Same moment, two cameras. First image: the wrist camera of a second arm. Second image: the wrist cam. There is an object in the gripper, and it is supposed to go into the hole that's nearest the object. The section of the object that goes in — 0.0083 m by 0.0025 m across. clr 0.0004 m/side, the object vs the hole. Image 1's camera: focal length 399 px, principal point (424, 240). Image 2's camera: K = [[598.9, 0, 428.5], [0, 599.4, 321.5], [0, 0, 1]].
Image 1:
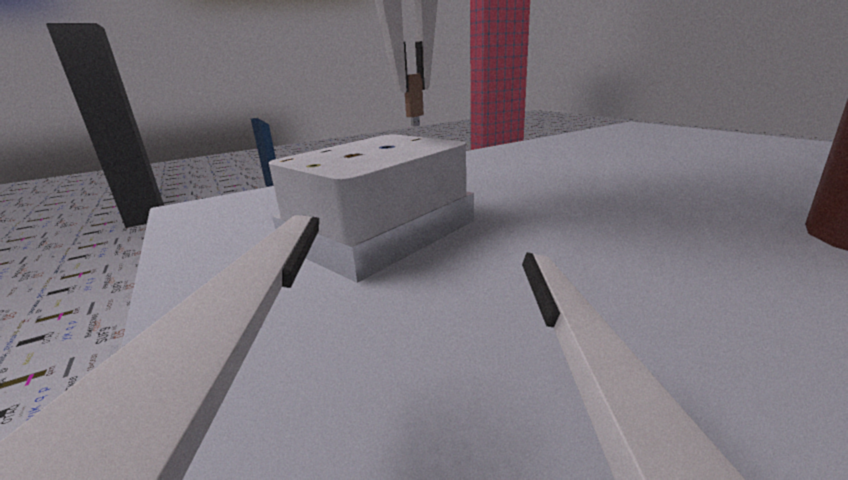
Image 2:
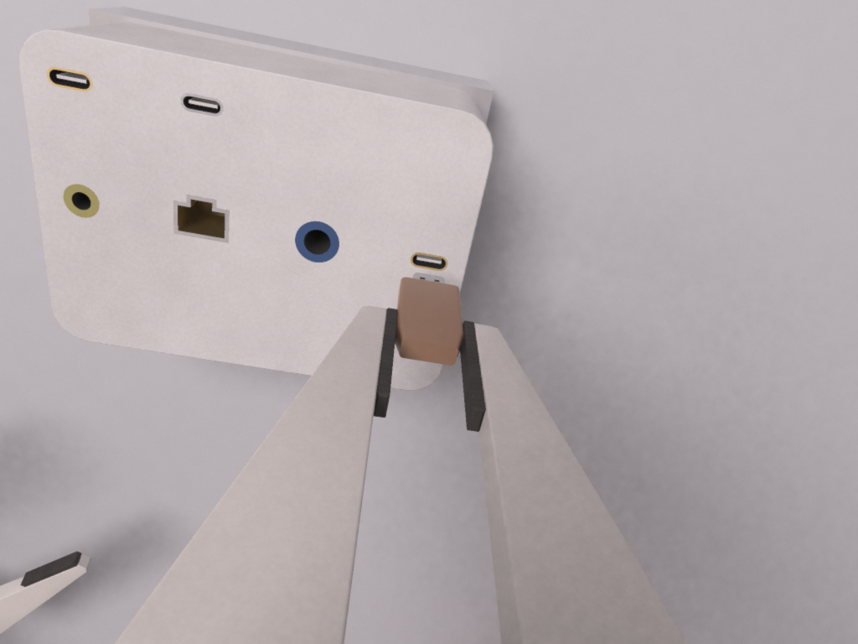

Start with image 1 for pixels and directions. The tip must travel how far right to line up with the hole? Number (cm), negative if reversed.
-0.02

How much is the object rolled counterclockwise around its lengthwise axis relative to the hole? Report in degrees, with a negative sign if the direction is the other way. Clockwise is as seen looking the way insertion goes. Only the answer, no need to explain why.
0.0

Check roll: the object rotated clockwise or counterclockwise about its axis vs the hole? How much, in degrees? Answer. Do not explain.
0.0°

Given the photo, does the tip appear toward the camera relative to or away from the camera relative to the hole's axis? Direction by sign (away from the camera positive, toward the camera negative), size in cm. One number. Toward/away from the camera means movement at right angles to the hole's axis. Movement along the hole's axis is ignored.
-0.03
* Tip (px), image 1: (415, 126)
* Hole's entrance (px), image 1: (416, 139)
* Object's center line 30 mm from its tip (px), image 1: (413, 82)
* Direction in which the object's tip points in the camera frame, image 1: [0.05, 0.91, 0.41]
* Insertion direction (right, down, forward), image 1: [0.05, 0.91, 0.41]
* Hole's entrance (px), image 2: (429, 261)
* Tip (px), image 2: (428, 278)
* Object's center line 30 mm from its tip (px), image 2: (428, 338)
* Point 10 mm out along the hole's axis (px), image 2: (429, 277)
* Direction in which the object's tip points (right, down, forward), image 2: [0.00, -0.49, 0.87]
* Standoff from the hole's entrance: 0.99 cm
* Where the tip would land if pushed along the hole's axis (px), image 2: (428, 262)
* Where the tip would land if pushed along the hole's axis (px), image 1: (416, 139)

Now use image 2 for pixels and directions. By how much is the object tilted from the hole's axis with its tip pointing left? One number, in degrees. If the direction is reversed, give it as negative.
0.0
